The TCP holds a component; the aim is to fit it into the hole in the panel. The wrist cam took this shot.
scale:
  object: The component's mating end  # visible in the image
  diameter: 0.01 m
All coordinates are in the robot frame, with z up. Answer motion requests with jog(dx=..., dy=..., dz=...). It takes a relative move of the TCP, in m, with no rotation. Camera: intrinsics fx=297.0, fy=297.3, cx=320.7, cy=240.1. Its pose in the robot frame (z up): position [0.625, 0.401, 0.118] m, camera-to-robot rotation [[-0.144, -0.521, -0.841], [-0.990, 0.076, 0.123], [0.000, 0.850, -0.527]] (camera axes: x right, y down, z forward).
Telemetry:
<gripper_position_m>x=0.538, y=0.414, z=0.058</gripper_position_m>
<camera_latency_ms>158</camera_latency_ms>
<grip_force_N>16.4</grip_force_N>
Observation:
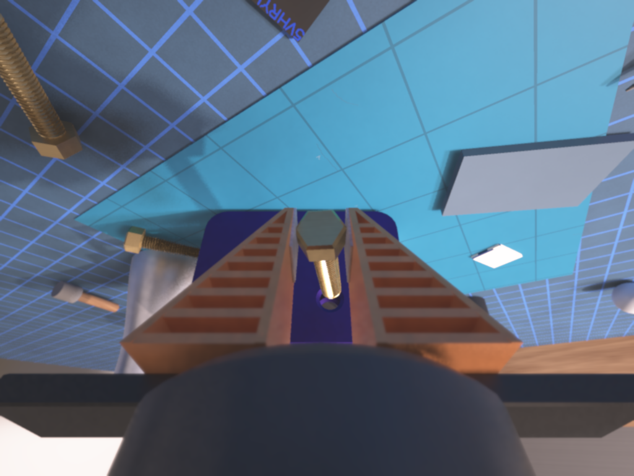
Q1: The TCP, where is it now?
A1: x=0.538, y=0.414, z=0.058
